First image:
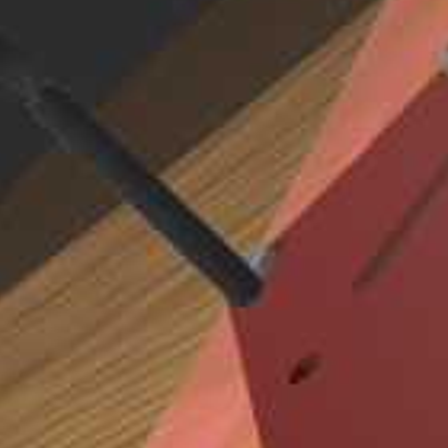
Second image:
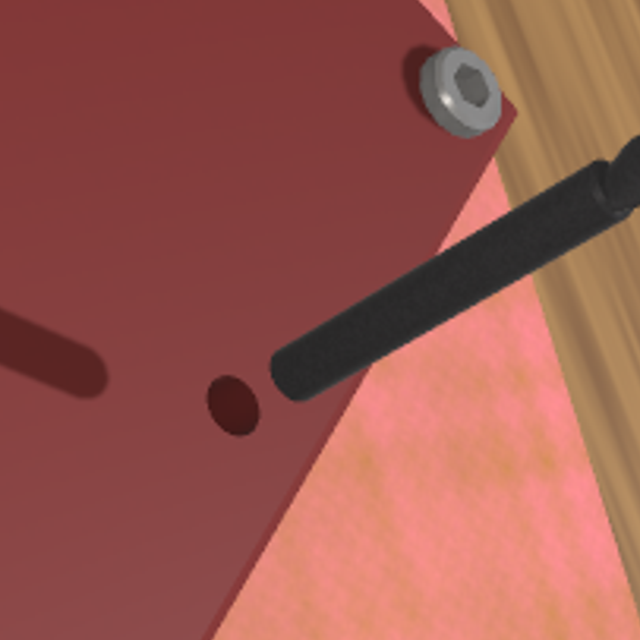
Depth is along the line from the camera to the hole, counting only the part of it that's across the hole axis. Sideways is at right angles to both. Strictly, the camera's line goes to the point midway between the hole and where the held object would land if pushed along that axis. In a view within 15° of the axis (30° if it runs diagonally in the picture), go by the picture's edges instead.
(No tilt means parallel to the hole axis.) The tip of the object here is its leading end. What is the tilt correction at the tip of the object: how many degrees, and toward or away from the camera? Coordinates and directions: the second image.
4° away from the camera
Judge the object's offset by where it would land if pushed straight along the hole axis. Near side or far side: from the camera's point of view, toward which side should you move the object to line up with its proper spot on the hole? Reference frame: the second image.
Far side
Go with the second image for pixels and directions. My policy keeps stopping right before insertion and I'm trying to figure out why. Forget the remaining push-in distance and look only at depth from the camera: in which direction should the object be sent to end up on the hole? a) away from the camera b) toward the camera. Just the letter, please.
a
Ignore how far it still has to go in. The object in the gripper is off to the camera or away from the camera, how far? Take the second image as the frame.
To the camera, 2.3 mm.
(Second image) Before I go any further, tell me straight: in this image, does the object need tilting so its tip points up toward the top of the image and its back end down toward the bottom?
Yes
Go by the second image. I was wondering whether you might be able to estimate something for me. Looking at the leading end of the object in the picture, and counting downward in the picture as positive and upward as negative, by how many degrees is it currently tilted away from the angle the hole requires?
+2°
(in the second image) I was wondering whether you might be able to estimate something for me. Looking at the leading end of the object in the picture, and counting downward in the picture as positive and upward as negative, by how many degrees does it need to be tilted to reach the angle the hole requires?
-2°
